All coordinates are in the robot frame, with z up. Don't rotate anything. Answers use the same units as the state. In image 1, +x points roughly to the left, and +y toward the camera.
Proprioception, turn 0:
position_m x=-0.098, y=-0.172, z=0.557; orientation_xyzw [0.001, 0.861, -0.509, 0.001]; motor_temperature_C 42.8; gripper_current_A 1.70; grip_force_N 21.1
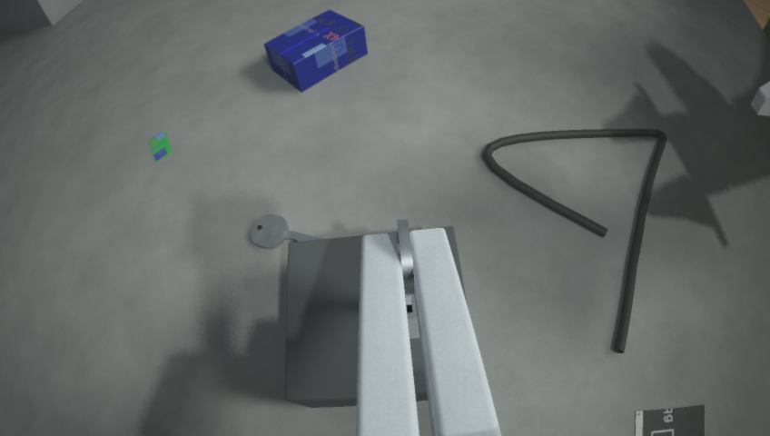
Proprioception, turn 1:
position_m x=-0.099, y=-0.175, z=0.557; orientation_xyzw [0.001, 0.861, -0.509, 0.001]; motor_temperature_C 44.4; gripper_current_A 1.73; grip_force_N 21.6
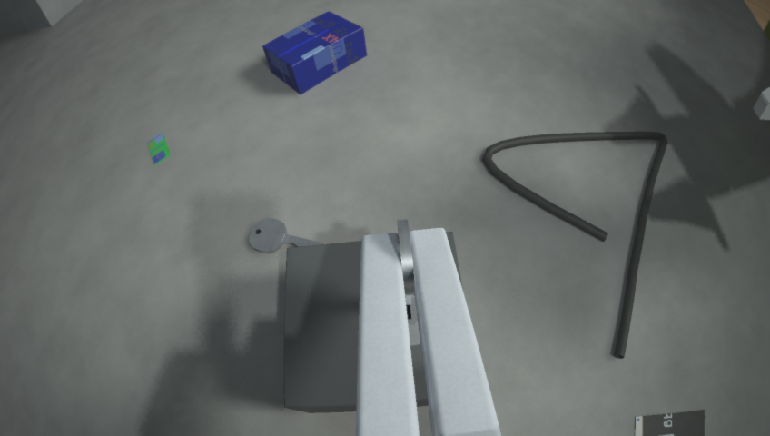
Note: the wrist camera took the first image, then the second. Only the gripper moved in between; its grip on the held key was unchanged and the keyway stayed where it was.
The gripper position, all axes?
x=-0.099, y=-0.175, z=0.557

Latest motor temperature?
44.4 C

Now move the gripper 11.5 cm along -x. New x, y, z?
x=-0.214, y=-0.175, z=0.557
